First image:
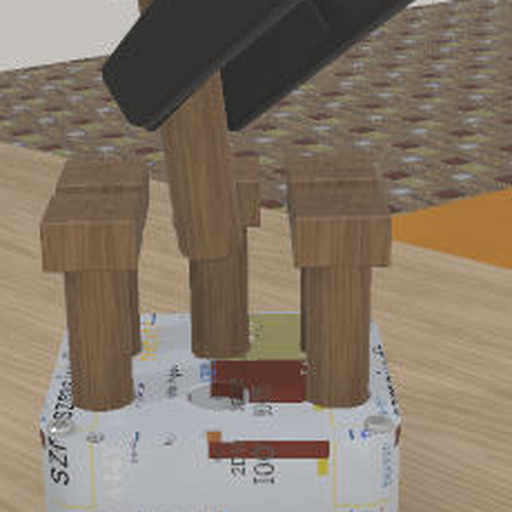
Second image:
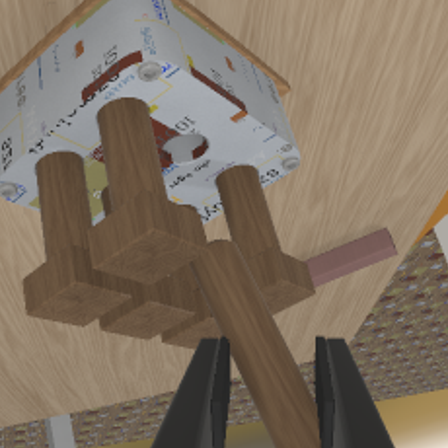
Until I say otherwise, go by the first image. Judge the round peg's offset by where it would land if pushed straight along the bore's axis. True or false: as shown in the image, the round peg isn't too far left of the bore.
False
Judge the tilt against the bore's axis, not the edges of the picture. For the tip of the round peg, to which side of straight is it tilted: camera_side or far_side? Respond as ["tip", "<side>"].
["tip", "far_side"]
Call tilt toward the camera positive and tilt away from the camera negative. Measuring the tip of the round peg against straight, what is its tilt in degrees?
-8°
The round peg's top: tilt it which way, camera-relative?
Away from the camera.
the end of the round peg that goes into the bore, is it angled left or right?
right
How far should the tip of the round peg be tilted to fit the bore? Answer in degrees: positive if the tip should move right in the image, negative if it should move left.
-6°
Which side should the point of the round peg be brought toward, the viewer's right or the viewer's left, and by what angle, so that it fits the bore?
The viewer's left, 6°
